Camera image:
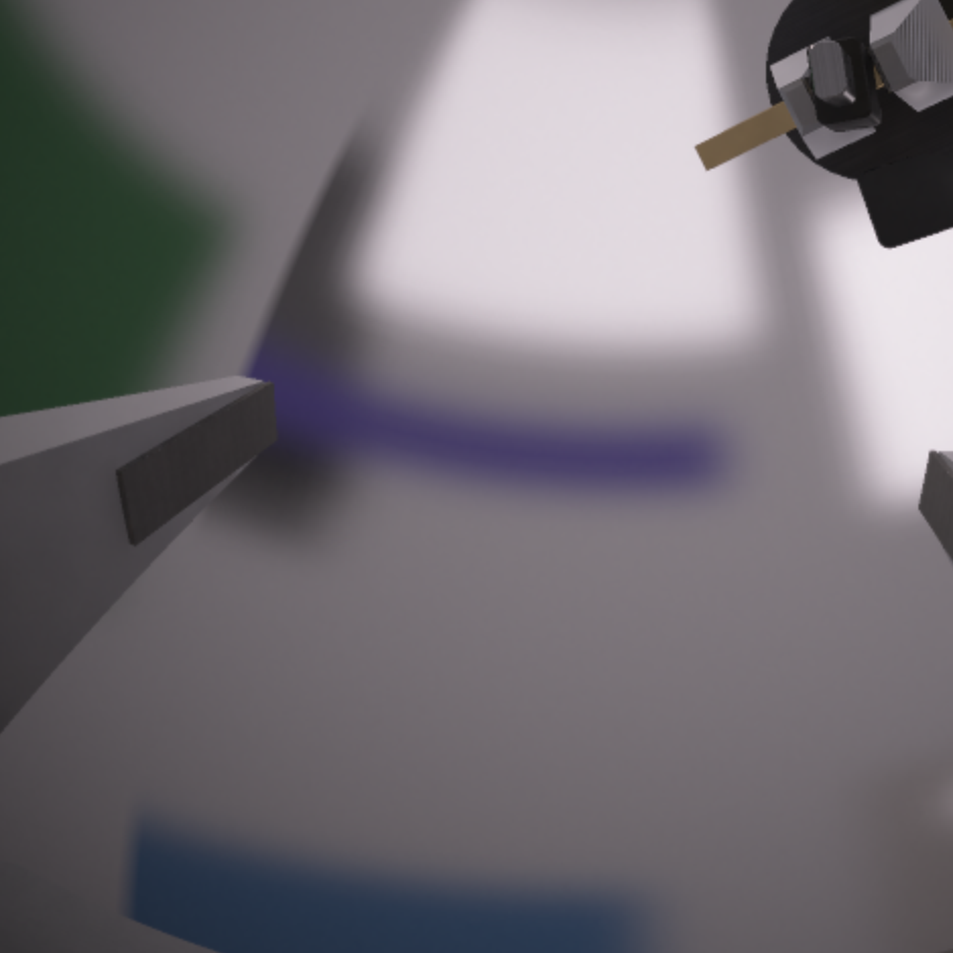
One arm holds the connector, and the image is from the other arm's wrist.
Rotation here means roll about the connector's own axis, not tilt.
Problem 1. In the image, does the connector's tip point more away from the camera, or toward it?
toward

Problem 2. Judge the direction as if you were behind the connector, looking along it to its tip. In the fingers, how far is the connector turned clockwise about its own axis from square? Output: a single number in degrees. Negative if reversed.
-16

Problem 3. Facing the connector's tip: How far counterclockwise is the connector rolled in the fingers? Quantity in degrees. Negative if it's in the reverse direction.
-16

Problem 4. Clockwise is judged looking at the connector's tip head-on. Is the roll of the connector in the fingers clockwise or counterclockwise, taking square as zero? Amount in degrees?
clockwise, 16°

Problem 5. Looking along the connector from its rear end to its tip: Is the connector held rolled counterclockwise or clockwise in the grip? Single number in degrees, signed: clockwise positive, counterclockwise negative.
-16
